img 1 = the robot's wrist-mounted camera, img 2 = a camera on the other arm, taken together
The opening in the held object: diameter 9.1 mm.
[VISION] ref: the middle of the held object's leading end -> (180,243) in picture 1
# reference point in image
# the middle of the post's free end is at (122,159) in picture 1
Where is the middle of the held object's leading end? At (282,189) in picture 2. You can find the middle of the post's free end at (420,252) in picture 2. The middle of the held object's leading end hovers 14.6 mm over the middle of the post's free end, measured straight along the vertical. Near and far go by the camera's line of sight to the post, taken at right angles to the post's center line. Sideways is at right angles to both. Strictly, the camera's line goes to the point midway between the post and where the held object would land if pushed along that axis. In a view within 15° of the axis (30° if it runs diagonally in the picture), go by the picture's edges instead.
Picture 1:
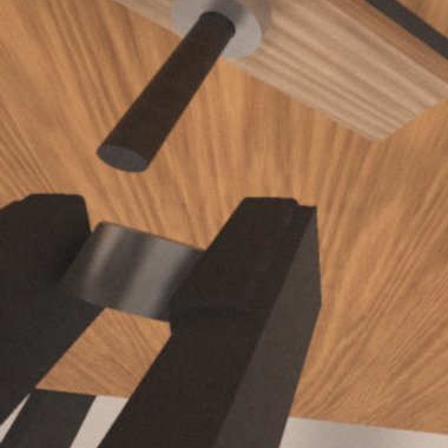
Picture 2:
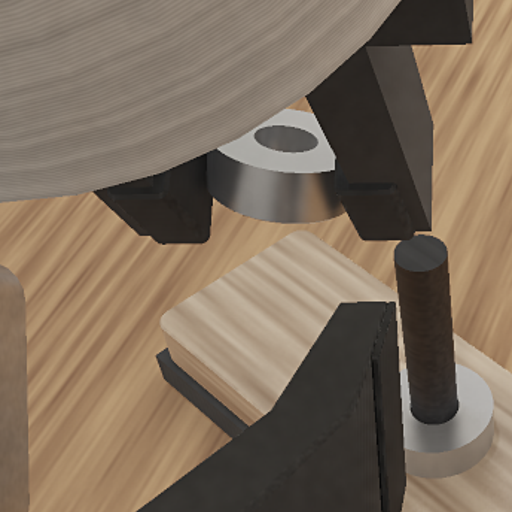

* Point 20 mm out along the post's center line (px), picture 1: (36,281)
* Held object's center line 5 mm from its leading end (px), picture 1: (160,281)
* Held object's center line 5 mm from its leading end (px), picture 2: (284,158)
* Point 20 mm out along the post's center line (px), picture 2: (411,152)
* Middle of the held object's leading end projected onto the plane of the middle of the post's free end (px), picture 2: (297,261)
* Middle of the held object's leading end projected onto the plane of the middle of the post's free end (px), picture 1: (223,157)
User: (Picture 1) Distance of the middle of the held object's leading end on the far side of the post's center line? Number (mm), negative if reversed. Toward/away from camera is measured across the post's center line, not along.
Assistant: -13.3
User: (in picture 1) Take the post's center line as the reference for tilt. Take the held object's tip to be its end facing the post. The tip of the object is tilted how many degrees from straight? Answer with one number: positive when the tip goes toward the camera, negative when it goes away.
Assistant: +18°
